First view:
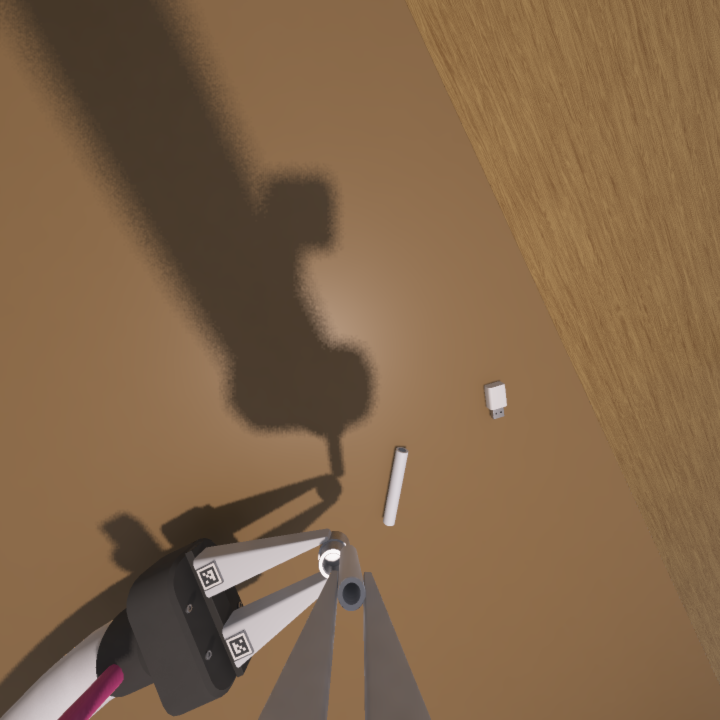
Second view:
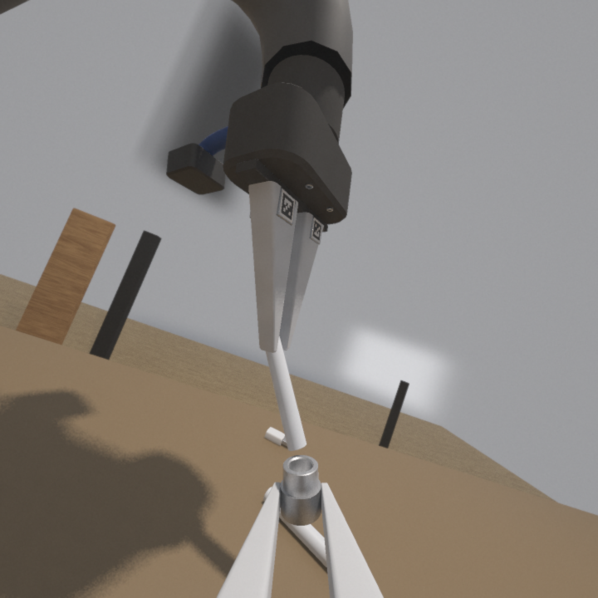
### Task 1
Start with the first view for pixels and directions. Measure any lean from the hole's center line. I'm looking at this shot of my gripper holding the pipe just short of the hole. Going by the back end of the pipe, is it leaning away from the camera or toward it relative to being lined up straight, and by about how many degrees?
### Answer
Toward the camera, 18°
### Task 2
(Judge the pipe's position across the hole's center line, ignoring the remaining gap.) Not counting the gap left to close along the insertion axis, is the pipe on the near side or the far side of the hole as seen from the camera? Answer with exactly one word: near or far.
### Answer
near
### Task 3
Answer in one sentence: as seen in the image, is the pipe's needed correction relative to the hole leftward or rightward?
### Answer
Its needed correction is leftward.
